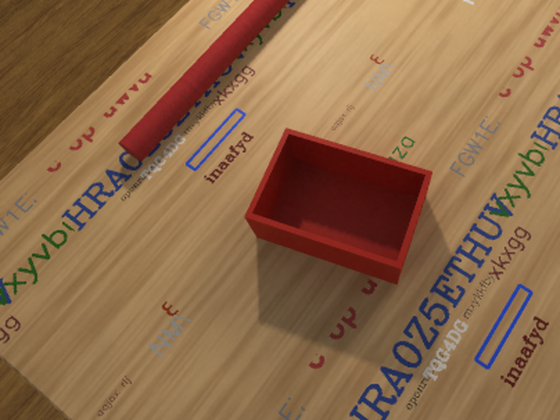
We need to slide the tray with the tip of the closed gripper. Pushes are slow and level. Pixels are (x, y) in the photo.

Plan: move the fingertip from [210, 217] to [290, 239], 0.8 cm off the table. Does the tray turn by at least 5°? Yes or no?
Yes
